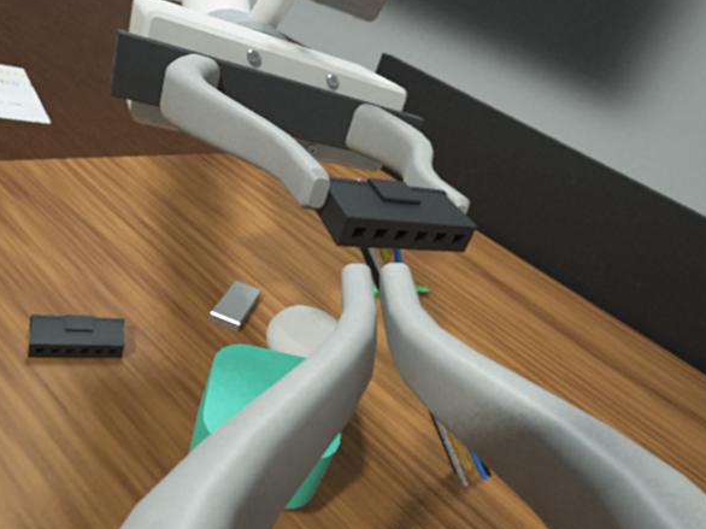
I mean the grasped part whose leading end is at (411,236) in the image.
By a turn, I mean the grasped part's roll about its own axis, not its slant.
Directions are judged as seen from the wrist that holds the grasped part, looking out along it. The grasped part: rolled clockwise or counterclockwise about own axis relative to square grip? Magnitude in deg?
4.3° clockwise
